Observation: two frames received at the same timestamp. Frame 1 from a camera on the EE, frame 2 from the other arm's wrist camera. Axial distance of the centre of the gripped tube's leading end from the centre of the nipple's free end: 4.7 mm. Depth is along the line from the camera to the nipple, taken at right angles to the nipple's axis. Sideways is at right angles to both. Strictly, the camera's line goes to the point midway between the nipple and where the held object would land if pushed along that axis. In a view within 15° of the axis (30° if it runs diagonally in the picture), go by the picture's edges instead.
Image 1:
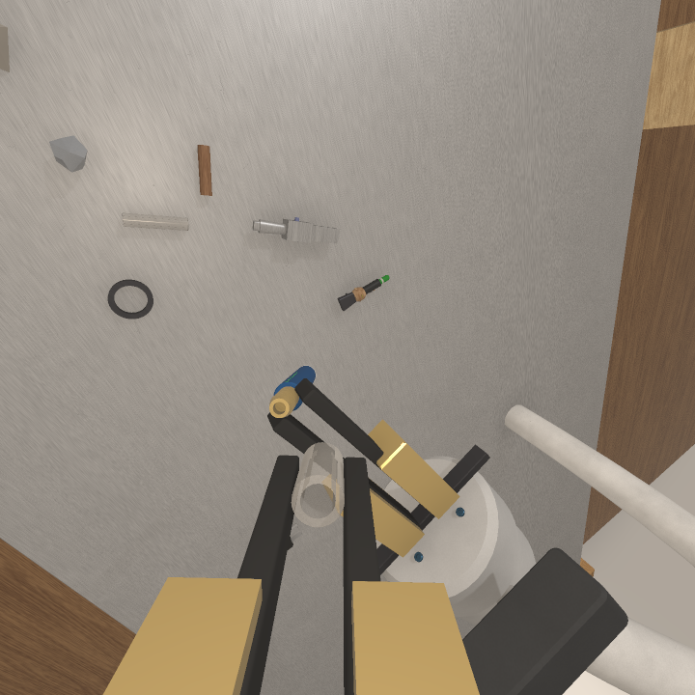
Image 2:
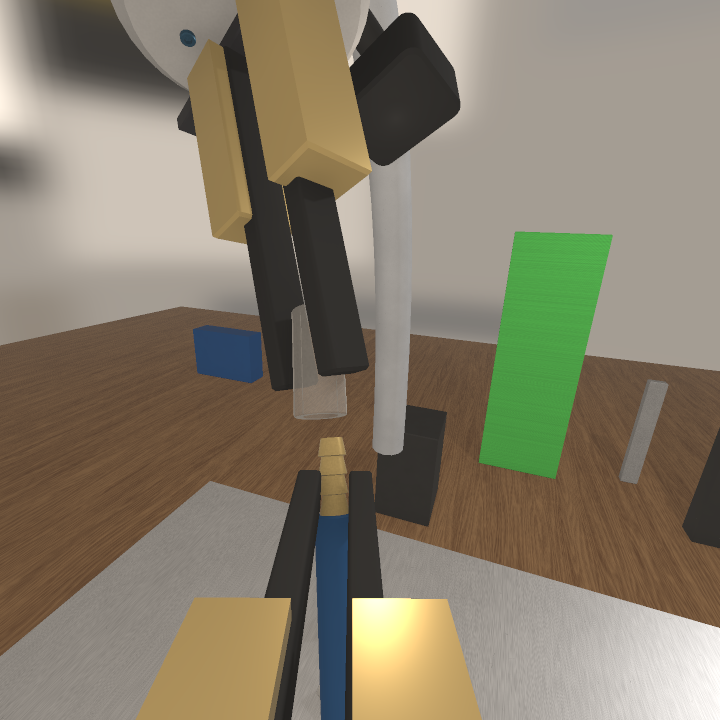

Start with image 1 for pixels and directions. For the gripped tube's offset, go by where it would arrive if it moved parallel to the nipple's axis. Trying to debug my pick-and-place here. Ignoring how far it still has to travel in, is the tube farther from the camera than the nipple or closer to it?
Farther
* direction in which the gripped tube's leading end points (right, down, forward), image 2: [0.07, 0.96, -0.26]
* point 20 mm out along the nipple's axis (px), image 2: (328, 381)
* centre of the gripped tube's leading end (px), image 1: (322, 462)
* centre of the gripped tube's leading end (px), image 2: (320, 416)
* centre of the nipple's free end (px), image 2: (331, 438)
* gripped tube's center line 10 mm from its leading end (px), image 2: (319, 381)
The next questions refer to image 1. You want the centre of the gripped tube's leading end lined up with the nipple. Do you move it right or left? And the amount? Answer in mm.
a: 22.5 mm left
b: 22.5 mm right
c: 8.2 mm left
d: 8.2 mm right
a
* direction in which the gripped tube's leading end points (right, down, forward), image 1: [-0.02, -0.04, 1.00]
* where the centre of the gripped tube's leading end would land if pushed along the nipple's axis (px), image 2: (321, 432)
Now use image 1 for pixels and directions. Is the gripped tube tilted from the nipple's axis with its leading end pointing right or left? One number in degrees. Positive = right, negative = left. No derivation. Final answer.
0
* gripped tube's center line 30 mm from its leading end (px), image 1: (318, 498)
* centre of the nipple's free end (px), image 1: (279, 408)
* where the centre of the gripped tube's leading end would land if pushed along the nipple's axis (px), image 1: (323, 457)
